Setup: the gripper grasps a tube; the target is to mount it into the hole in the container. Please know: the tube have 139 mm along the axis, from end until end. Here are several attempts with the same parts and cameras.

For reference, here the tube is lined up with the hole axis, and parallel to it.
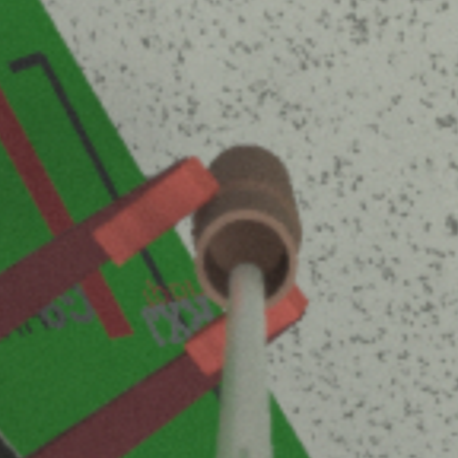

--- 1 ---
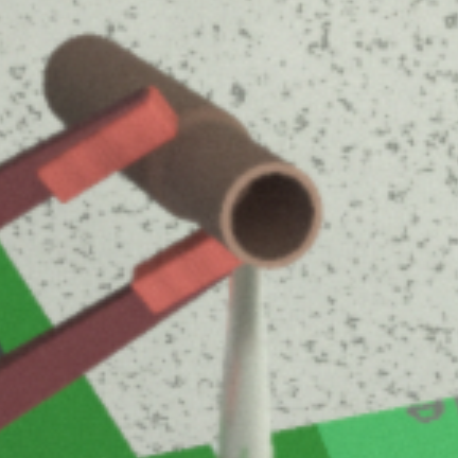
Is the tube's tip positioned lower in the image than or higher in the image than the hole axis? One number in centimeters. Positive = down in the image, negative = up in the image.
0.72
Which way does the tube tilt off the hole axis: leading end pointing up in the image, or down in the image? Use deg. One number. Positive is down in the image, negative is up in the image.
8.8
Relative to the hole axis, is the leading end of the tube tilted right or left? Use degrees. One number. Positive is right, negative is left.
18.9
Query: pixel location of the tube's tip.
(246, 280)
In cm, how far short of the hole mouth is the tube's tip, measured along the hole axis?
0.81 cm

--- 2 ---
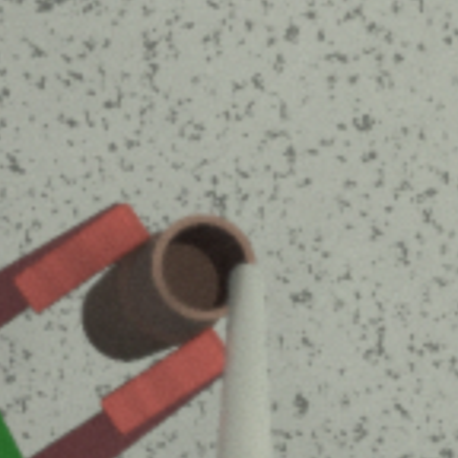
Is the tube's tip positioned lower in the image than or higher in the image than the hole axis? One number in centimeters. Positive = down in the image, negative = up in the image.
0.33
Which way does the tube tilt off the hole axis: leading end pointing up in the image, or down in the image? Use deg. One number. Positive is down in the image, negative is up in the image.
-14.3
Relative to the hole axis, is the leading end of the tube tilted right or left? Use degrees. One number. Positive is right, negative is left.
10.3
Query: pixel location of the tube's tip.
(246, 280)
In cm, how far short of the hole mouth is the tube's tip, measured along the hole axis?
Hard to tell when looking along the axis: probably 0.00 to 2.20 cm. A side view would help.
